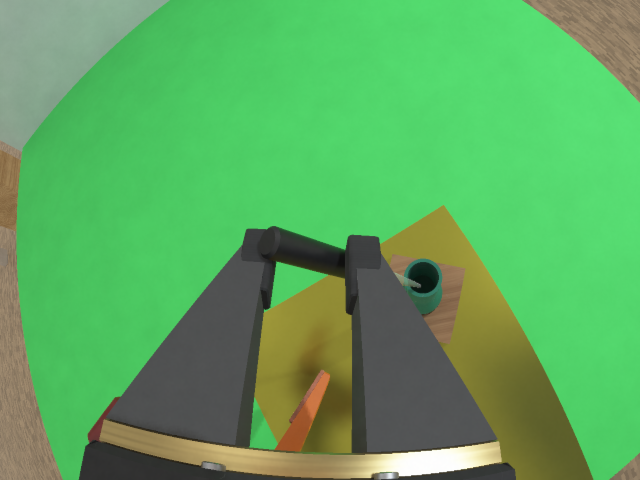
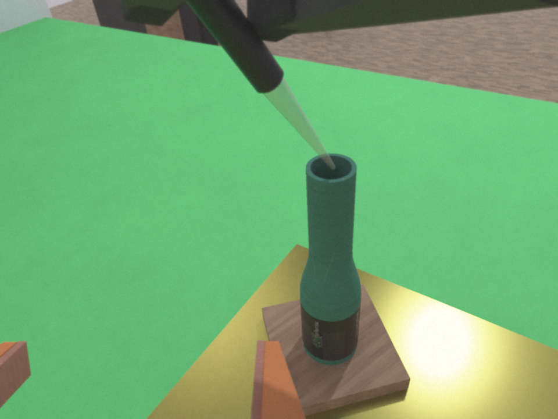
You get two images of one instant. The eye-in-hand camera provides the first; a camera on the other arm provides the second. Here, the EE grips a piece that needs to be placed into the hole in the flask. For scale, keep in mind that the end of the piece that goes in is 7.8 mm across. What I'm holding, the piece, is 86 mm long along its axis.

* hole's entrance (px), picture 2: (331, 167)
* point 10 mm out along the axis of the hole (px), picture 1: (423, 274)
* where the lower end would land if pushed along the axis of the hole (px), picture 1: (419, 286)
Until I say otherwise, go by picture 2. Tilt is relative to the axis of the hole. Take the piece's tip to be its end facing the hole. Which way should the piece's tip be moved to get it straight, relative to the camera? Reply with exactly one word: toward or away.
toward
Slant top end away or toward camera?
away
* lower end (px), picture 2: (333, 167)
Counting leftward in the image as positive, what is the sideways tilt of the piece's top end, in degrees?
25.9°
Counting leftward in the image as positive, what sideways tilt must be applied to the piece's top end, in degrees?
-25.9°
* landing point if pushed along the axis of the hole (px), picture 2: (333, 174)
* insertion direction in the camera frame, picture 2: [0.07, 0.77, 0.64]
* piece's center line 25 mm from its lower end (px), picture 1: (390, 277)
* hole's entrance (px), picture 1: (423, 277)
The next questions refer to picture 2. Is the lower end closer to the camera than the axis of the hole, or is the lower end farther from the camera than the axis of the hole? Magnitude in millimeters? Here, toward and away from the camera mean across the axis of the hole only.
5 mm closer
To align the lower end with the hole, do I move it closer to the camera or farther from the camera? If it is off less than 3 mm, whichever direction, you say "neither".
farther
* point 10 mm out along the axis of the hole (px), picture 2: (331, 143)
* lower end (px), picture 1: (419, 285)
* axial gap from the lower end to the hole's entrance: 3 mm
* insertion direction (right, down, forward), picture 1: [0.28, 0.26, 0.92]
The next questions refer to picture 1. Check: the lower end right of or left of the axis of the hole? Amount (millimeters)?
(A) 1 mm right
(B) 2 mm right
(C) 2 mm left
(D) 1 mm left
C
